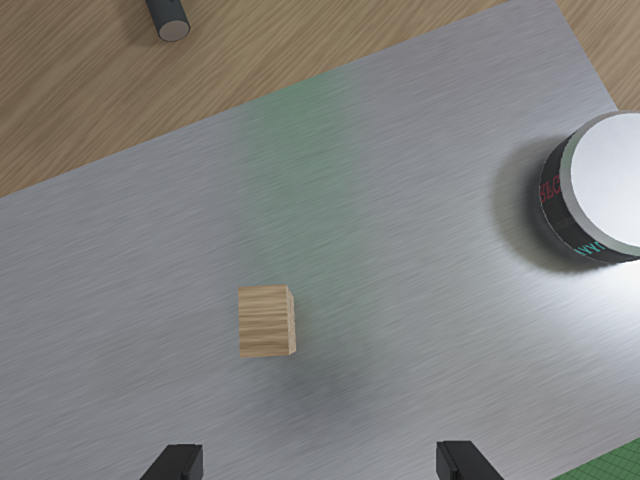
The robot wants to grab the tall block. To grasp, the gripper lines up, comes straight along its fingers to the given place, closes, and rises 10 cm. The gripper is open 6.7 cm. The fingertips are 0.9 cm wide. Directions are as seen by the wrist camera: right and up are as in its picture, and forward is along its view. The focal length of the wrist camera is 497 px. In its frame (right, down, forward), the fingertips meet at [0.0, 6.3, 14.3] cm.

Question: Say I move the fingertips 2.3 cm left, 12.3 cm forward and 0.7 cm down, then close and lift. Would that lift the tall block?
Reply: No
